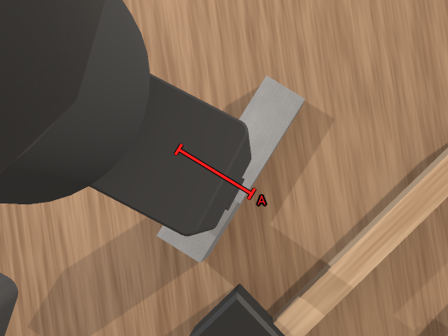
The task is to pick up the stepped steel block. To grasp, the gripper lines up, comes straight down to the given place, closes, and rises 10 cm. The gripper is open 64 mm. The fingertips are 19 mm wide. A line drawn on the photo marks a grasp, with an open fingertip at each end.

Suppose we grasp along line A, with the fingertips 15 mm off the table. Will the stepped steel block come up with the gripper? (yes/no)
yes
